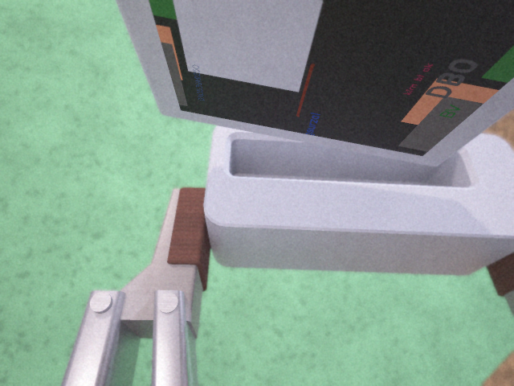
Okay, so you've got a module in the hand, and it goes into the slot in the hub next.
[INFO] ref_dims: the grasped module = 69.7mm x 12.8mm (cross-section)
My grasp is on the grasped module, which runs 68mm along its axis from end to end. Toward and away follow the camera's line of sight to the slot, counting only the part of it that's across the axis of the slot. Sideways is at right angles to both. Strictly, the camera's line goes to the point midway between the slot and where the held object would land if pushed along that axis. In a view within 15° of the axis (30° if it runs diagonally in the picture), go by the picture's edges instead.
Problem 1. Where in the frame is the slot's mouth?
(351, 159)

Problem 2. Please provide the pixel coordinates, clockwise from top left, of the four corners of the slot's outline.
(231, 135), (462, 147), (476, 185), (227, 173)

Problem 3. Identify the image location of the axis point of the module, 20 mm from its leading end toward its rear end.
(319, 66)

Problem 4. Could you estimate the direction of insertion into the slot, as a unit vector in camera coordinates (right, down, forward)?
[-0.07, 0.52, 0.85]

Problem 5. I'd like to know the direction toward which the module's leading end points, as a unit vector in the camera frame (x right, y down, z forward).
[-0.07, 0.35, 0.93]

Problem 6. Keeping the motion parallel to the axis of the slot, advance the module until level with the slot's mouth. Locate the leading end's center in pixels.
(293, 156)

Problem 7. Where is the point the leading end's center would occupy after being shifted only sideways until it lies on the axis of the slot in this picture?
(367, 125)

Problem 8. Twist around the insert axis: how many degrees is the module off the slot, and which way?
8°, clockwise

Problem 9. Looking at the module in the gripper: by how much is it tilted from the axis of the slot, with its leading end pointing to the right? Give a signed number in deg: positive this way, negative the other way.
-4

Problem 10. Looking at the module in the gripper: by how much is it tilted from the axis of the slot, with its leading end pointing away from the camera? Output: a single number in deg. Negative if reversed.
10
